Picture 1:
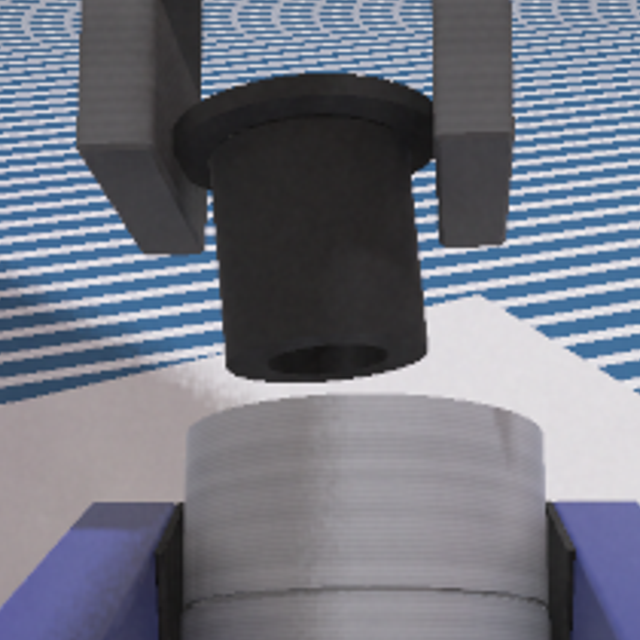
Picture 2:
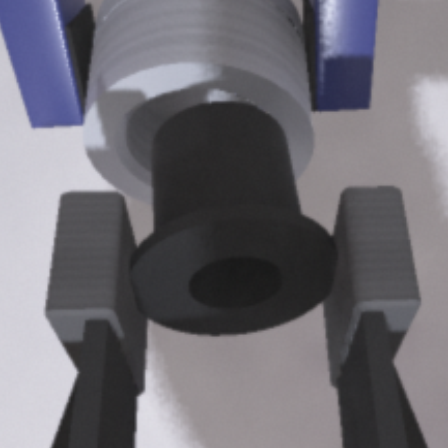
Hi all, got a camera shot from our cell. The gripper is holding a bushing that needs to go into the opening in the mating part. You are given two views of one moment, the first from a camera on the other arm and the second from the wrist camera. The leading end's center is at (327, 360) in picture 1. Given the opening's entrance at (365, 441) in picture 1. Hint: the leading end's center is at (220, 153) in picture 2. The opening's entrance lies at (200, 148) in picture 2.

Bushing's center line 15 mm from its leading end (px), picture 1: (314, 209)
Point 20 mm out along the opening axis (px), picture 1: (364, 251)
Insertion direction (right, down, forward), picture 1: [0.01, 0.98, -0.18]
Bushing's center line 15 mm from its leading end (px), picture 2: (230, 235)
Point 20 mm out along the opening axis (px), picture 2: (200, 258)
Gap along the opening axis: 6.5 mm
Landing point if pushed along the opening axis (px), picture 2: (219, 119)
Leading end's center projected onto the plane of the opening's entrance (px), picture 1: (327, 425)

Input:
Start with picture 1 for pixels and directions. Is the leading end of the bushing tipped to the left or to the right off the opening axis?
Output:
Right

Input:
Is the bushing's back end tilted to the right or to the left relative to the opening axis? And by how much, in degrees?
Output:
5 degrees left

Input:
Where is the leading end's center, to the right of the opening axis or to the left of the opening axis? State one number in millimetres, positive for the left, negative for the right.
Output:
+3.7

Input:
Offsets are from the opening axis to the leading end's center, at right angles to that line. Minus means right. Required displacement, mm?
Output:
-3.7 mm

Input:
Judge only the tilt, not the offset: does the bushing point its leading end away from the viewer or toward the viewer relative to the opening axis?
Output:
Away

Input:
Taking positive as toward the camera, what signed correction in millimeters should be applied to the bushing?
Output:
-6.4 mm

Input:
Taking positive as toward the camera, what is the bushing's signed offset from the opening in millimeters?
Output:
+6.4 mm

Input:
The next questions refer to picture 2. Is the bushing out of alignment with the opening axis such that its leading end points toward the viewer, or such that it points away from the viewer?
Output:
Away

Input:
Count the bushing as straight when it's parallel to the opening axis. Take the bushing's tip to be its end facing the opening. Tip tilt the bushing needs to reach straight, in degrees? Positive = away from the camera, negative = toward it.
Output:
-5°

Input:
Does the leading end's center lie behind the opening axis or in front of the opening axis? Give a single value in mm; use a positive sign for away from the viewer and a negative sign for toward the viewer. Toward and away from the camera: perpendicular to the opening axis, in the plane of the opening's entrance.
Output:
-6.8

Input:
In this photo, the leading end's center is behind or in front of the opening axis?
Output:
In front
